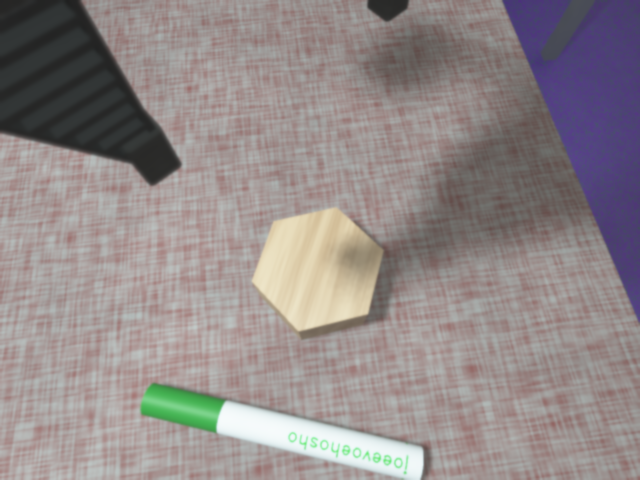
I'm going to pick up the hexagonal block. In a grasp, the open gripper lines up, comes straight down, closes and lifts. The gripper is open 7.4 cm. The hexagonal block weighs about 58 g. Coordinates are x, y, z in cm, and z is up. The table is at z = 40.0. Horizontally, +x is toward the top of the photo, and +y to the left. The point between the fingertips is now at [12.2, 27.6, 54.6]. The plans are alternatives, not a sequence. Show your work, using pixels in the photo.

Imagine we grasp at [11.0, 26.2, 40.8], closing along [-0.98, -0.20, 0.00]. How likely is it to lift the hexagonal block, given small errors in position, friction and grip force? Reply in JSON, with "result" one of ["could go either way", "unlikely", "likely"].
Open fingertips: [315, 215] and [341, 335]
Their height above the table: 0.8 cm
Way in: clear.
The fingers overlap it by 2.1 cm from their tips.
Width at the pads: 6.2 cm
Once gripped, the pads press on it head-on.
Weight: about 58 g
Center of mass: [318, 273], 0.6 cm horizontally from the middle of where it's gripped
The pads can hold that.
Answer: {"result": "likely"}

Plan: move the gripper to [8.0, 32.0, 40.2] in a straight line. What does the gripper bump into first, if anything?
Path of the gripper's tip: [282, 79] to [226, 325]
Height above the table: 14.6 cm to 0.2 cm
After 12.8 cm, a finger hits the hexagonal block at [304, 250].
Answer: The hexagonal block
